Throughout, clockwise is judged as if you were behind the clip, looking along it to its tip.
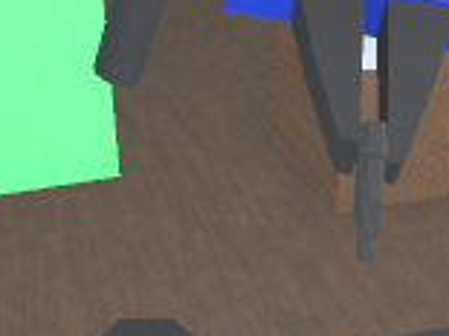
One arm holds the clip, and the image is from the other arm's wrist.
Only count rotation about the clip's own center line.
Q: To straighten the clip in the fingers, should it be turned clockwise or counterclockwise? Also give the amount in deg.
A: counterclockwise, 9°
